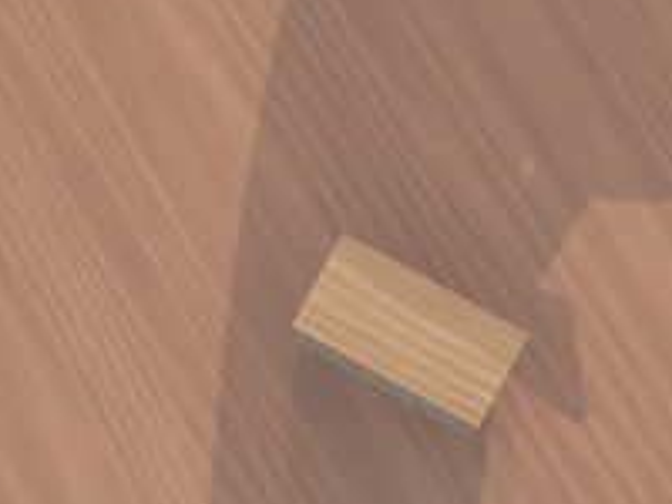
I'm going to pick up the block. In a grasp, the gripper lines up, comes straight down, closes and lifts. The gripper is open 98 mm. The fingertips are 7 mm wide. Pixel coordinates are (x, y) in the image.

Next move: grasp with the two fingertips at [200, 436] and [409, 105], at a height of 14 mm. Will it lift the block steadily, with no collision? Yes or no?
No
